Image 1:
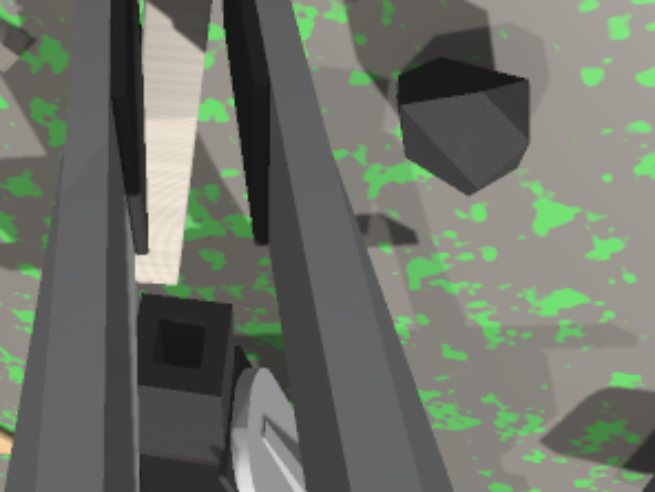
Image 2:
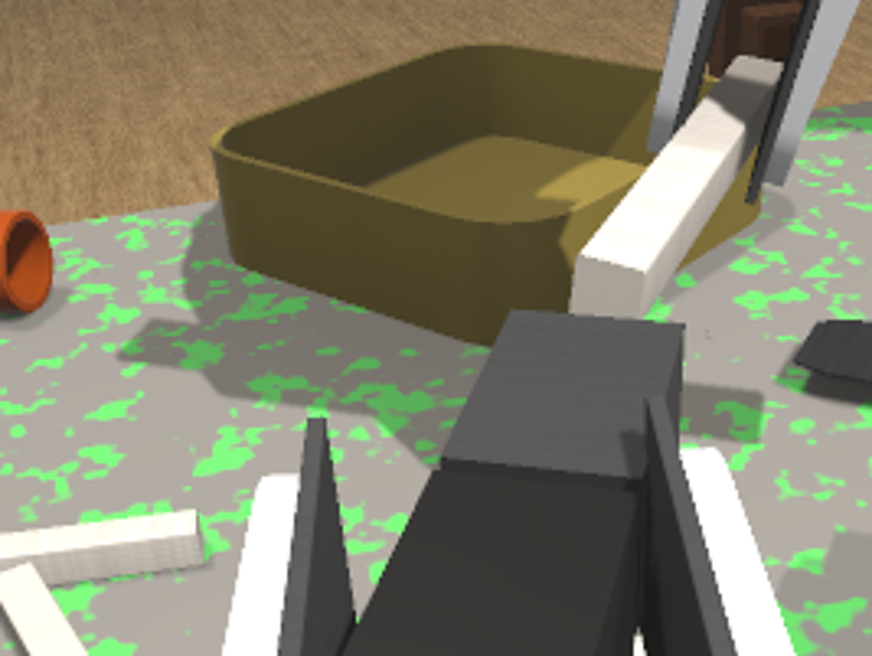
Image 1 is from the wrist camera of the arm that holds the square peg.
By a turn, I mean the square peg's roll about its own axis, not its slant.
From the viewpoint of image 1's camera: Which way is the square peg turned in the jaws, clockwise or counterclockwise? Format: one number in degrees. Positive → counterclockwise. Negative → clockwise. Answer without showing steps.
-5
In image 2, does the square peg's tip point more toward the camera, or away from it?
Toward
